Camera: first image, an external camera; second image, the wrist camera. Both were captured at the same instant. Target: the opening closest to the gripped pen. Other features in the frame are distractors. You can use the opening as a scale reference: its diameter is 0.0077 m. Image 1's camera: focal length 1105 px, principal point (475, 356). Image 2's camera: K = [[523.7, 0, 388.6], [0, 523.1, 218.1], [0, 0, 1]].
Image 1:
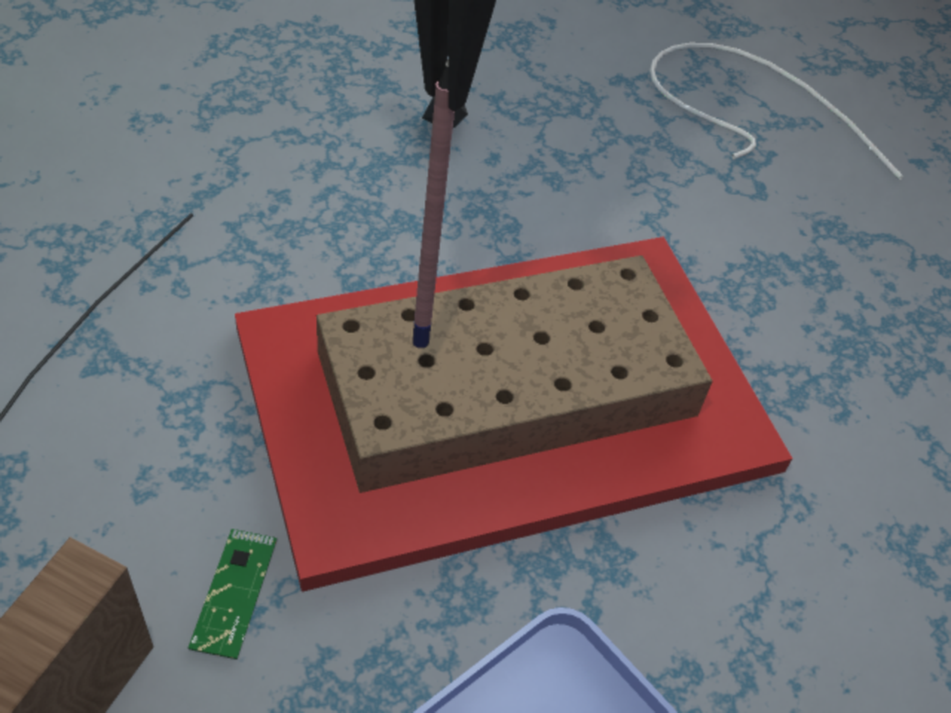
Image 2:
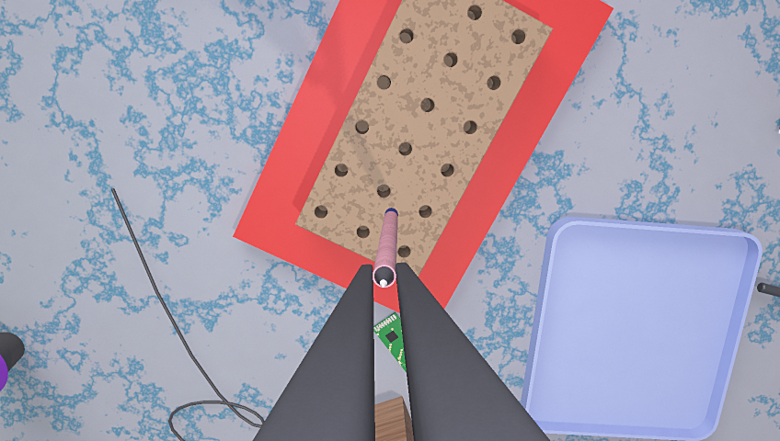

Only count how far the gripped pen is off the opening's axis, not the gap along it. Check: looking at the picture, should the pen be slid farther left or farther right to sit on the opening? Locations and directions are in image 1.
Farther right

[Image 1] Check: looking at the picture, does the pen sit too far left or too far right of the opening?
Too far left

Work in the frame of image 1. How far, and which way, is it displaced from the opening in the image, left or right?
3.1 mm left

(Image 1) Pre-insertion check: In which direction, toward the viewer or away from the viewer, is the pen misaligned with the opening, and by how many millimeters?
Toward the viewer, 8.7 mm

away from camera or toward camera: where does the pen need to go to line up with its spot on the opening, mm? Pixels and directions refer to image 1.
away from camera, 8.7 mm

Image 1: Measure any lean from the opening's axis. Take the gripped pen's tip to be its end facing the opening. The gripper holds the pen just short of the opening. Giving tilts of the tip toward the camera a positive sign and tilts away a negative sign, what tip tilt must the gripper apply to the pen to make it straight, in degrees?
-5°

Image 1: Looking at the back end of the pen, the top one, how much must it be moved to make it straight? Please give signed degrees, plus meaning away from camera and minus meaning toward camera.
-5°
